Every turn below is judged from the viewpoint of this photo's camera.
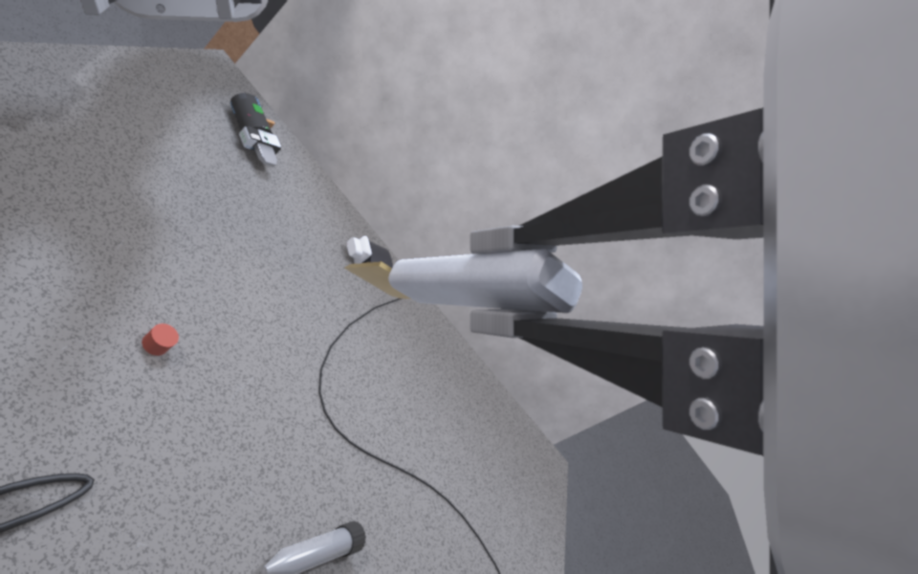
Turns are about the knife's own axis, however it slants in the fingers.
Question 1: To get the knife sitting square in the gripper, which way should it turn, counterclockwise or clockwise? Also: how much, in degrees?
28.7° counterclockwise
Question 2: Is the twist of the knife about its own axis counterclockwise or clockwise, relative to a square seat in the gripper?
Clockwise
